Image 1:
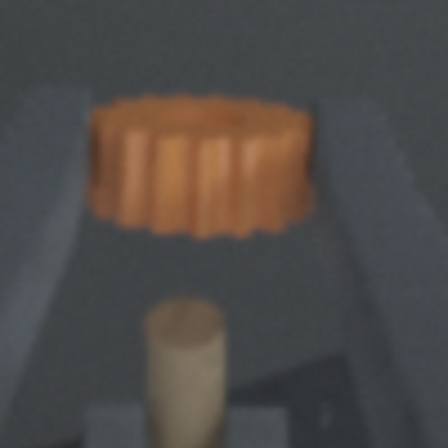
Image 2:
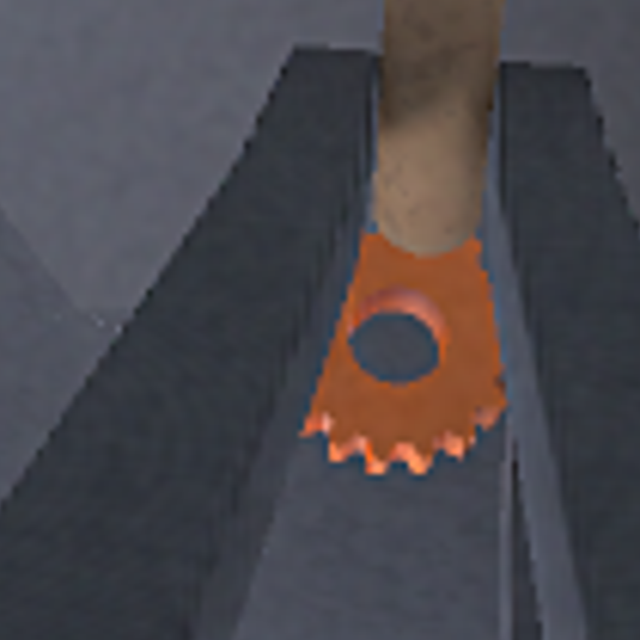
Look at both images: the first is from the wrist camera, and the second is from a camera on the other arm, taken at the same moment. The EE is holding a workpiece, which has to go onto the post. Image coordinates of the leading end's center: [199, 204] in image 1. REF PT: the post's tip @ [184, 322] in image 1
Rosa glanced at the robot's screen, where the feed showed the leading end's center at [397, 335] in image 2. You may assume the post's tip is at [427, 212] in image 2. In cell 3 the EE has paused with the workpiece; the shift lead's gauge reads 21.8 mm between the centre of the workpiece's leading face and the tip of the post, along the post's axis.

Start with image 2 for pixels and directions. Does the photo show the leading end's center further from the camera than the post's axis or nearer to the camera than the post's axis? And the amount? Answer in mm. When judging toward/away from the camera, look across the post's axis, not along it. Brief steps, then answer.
Image 2: leading end at [397, 335], post at [427, 212]
Image 1: leading end at [199, 204], post at [184, 322]
Let g be the gap along the axis, d the offset away from image 2's camera, and s the offset to the right in image 2
s ≈ -2.2 mm
In image 2 it looks 14.2 mm out along the axis: 0.61 g - 0.79 d - 0.01 s = 14.2
In image 1 it looks 15.5 mm out along the axis: 0.75 g + 0.66 d + 0.04 s = 15.5
Solving: g = 21.8 mm, d = -1.1 mm
Answer: 1.1 mm nearer

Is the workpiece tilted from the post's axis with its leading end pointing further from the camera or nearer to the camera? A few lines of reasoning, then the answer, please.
Leading end at [397, 335]
10 mm back along its center line: [393, 353]
If it were straight, that would be at [394, 381]
The difference has a component of 25.2 px further from the camera
At about 7.08 px/mm, that's 25.2 / 7.08 = 3.6 mm
Its tail end leans asin(3.6 / 10) = 21° that way, so its leading end points nearer to the camera
Answer: nearer

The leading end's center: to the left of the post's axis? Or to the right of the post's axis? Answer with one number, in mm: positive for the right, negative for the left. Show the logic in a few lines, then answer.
Leading end at [397, 335], post at [427, 212]
Gap along the axis ≈ 21.8 mm
Pushed straight on, it lands at [405, 220]
Its miss has a component of 21.4 px to the left
Scale that way ≈ 9.55 px/mm
Offset = 21.4 / 9.55 = 2.2 mm
Answer: -2.2

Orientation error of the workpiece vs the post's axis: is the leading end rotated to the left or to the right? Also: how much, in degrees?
2° right
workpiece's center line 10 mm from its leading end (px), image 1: [202, 130]
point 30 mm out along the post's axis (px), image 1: [181, 147]
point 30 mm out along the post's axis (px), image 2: [414, 366]
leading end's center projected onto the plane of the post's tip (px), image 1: [200, 328]

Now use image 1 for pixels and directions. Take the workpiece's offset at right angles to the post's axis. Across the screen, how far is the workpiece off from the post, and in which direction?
2.2 mm to the right

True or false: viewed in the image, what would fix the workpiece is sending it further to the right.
False
